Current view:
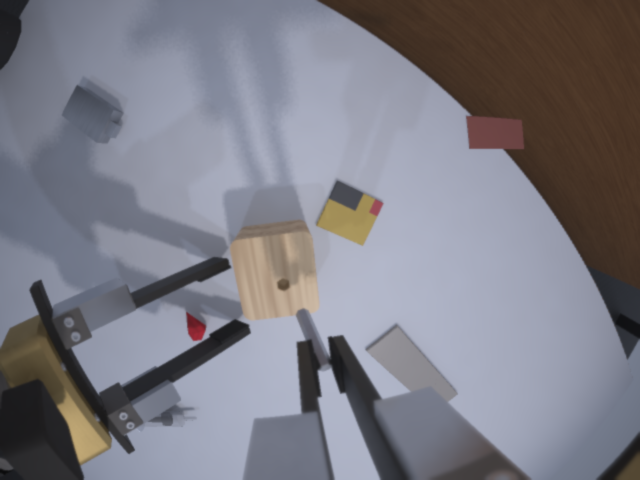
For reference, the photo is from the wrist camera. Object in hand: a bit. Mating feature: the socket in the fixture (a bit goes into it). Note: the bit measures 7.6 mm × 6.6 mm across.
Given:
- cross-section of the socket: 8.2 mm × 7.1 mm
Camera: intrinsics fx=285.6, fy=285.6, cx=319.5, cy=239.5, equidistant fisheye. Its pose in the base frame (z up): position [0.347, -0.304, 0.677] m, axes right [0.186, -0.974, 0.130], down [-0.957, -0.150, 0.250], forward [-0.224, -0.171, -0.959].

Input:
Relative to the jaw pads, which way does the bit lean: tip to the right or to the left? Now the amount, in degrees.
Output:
left, 12°
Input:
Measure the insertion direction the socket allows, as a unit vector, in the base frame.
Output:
[0.00, 0.00, -1.00]
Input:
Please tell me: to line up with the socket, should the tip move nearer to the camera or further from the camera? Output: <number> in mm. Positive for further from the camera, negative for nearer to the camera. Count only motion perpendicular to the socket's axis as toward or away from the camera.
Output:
-9.1
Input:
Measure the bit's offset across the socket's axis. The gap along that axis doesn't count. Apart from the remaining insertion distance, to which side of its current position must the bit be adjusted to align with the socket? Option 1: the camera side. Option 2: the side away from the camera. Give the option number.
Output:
1
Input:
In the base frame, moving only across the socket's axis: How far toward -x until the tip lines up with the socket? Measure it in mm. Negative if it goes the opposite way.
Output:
-6.7
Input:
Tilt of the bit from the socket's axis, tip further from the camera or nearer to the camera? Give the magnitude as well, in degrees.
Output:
nearer, 24°
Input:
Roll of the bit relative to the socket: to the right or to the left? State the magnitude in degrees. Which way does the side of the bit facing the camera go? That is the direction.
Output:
right, 22°
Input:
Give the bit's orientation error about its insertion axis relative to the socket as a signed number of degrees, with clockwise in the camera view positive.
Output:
22°
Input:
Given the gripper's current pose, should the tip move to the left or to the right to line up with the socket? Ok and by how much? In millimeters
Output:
left, 9.0 mm
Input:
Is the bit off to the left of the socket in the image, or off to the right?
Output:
It's off to the right.
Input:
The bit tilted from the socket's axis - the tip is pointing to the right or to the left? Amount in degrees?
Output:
left, 13°
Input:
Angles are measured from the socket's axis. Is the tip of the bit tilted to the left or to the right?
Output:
The tip is tilted to the left.
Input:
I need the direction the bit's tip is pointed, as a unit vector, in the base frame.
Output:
[0.33, 0.30, -0.89]
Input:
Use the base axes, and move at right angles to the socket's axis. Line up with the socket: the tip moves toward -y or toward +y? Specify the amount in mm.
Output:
+y, 10.8 mm
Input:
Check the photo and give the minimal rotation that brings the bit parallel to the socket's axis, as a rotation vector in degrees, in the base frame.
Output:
[-18, 20, 0]
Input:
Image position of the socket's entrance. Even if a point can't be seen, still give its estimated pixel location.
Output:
(283, 284)
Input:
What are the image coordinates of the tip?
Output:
(301, 312)
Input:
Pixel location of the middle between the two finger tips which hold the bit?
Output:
(321, 354)
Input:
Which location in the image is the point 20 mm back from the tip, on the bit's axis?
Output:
(314, 341)
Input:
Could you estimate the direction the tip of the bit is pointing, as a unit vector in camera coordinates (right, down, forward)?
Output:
[-0.35, -0.59, 0.73]
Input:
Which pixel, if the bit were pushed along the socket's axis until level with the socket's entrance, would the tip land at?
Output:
(299, 297)
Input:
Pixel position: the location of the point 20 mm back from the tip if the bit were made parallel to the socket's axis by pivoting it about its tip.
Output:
(304, 331)
